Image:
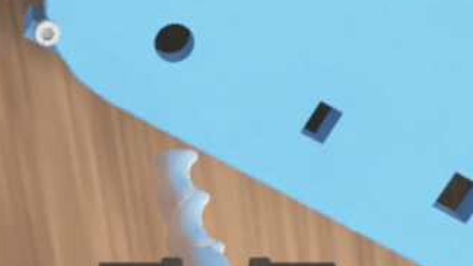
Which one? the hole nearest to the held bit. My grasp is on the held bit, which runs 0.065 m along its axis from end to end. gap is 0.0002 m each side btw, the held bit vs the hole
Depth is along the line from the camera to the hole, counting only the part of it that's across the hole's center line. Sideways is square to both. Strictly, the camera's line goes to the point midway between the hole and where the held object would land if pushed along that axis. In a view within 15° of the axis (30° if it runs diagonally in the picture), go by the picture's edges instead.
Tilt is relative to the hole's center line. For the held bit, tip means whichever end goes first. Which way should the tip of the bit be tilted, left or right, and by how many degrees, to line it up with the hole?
Left, 2 degrees

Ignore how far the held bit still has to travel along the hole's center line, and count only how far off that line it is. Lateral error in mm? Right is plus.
-6.5 mm

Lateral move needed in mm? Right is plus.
6.5 mm

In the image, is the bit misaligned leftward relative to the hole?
Yes

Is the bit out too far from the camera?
Yes

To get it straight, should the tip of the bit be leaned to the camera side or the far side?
Lean it 4° to the camera side.

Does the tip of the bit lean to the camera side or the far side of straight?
It leans to the far side, by 4°.
